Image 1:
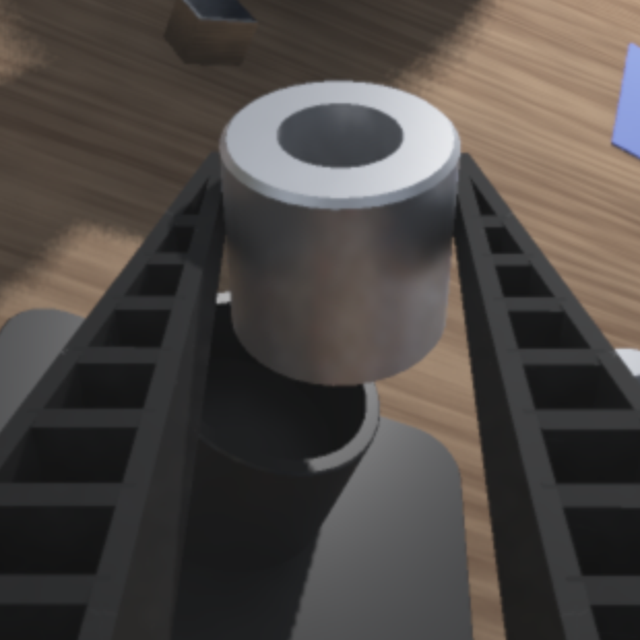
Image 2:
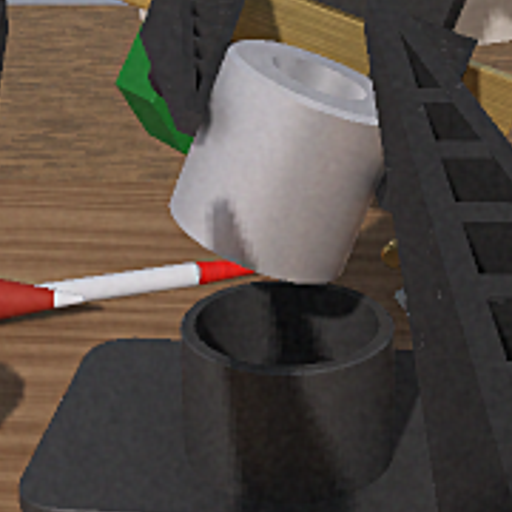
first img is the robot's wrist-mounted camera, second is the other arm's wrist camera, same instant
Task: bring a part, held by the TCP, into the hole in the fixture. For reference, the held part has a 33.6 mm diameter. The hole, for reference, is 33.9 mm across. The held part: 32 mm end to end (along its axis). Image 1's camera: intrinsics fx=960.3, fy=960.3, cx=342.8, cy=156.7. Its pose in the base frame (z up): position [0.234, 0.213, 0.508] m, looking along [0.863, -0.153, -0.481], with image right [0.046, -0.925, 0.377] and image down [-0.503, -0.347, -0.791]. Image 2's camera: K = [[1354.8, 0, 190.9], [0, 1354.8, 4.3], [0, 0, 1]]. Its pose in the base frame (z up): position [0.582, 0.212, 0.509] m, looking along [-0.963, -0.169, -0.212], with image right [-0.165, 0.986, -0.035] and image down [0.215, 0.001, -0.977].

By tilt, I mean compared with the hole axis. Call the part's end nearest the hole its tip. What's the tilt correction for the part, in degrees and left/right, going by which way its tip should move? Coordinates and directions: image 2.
21.8° right

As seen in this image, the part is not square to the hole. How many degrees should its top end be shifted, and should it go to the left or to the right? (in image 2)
21.8 degrees, to the left

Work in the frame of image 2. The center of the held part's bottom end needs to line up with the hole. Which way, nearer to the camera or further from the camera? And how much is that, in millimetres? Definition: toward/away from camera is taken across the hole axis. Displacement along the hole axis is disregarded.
0 mm
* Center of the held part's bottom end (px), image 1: [339, 307]
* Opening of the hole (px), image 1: [271, 374]
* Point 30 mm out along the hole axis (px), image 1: [340, 236]
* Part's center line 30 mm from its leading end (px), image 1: [340, 143]
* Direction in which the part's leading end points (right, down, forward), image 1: [-0.01, 0.85, 0.53]
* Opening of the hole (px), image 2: [286, 322]
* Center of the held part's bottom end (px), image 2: [256, 233]
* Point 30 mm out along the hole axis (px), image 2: [282, 166]
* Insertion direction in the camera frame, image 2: [0.03, 0.98, 0.21]
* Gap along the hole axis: 17 mm
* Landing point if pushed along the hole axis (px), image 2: [259, 321]
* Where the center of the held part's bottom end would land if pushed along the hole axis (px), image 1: [300, 382]
